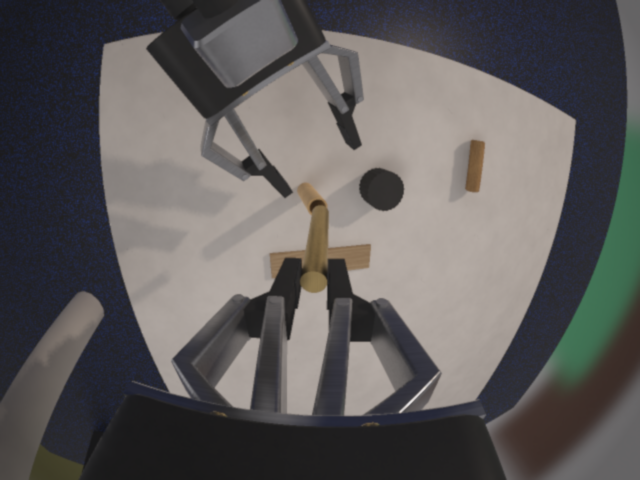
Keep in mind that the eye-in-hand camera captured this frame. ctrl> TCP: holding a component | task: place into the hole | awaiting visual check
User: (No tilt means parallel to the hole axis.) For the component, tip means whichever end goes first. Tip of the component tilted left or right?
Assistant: Right
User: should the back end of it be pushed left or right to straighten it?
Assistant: right
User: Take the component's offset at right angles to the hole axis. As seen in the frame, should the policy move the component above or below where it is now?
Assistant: Below
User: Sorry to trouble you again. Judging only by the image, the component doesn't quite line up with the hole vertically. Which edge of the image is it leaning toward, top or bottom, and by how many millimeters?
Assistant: Top, 4.7 mm
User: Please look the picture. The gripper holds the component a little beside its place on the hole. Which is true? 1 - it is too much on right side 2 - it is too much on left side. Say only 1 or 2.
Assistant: 2
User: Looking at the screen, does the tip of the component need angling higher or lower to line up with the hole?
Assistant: Lower
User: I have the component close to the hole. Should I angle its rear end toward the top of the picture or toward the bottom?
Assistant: Top
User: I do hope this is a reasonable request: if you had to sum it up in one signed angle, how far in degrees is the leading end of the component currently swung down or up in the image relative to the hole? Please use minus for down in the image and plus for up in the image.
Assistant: +5°
